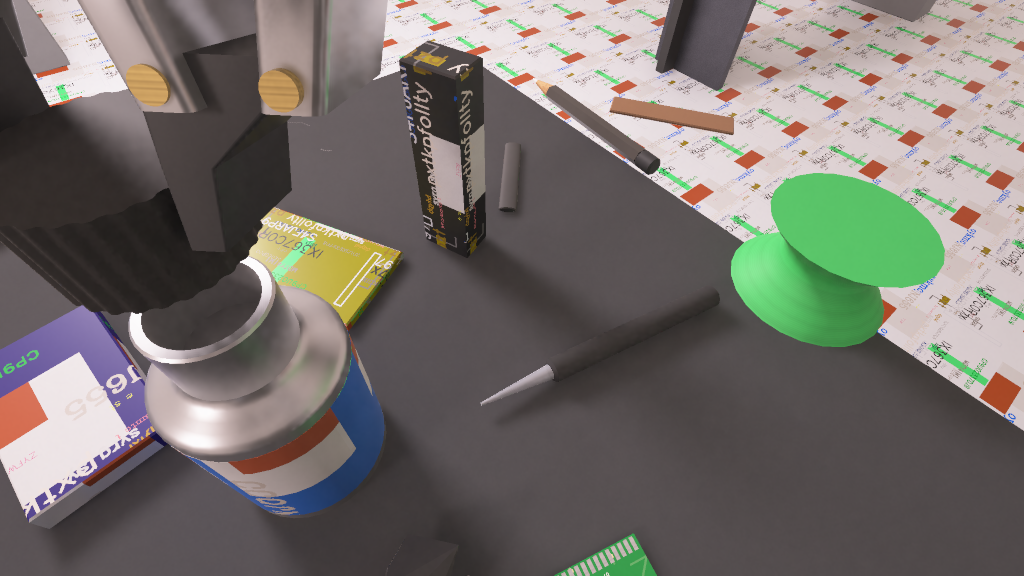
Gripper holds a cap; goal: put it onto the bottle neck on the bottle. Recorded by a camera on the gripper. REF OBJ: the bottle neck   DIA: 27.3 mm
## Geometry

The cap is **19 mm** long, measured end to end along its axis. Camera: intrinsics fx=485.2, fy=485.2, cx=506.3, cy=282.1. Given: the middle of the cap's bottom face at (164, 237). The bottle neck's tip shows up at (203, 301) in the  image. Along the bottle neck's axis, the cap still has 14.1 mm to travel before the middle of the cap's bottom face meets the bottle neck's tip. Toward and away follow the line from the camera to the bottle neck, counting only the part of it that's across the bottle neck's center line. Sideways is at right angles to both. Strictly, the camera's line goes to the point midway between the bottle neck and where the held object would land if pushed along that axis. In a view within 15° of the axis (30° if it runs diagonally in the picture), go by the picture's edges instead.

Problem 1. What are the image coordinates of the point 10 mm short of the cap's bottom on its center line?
(132, 196)

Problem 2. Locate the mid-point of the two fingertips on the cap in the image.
(132, 210)

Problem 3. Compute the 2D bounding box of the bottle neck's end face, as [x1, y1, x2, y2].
[130, 253, 271, 359]

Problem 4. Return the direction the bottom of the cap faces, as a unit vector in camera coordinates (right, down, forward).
[-0.02, 0.62, 0.78]

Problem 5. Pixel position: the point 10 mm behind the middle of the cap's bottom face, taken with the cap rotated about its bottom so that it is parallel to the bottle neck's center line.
(132, 196)

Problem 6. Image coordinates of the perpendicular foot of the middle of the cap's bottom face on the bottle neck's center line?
(165, 255)

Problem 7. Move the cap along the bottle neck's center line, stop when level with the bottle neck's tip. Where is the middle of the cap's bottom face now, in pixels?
(200, 285)

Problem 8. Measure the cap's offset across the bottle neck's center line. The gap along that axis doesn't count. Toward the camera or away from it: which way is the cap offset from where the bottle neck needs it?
Away

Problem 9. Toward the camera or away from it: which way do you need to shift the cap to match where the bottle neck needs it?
Toward
